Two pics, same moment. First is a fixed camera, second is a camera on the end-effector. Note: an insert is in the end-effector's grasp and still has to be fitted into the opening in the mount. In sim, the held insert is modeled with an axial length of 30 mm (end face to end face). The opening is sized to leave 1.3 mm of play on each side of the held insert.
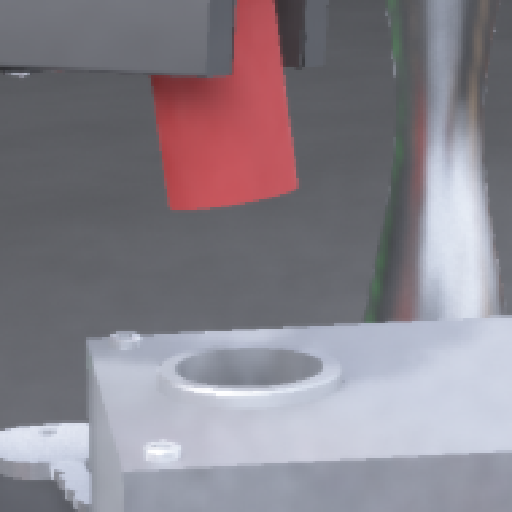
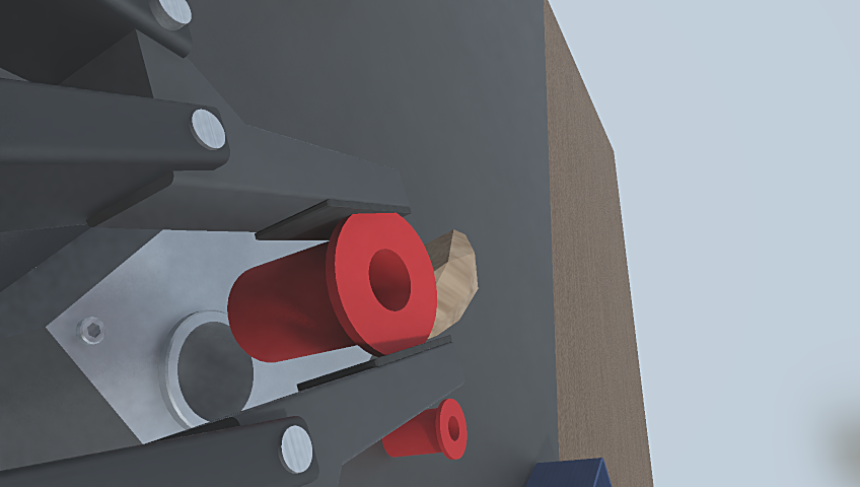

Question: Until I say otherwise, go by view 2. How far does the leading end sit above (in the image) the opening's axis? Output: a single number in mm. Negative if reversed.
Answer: 9.0
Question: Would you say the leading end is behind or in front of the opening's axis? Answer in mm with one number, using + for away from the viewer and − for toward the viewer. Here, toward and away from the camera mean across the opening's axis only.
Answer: -6.5
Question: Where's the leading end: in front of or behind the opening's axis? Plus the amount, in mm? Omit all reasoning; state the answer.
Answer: In front, 6.5 mm
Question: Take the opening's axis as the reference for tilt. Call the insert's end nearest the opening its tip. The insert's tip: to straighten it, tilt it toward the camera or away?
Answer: Toward, by 9°.
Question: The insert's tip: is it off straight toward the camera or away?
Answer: Away, by 9°.
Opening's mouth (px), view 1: (249, 367)
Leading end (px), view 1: (233, 196)
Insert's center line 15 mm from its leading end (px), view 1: (218, 90)
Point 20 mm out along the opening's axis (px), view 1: (248, 226)
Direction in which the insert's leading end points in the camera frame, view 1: [0.17, 0.94, 0.30]
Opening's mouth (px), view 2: (218, 371)
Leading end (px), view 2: (268, 313)
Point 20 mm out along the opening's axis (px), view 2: (291, 356)
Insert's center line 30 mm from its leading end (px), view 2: (388, 280)
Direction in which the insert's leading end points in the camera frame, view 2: [-0.79, 0.24, 0.57]
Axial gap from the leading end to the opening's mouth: 21.9 mm
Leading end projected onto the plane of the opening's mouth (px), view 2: (186, 332)
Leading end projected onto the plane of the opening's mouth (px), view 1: (234, 347)
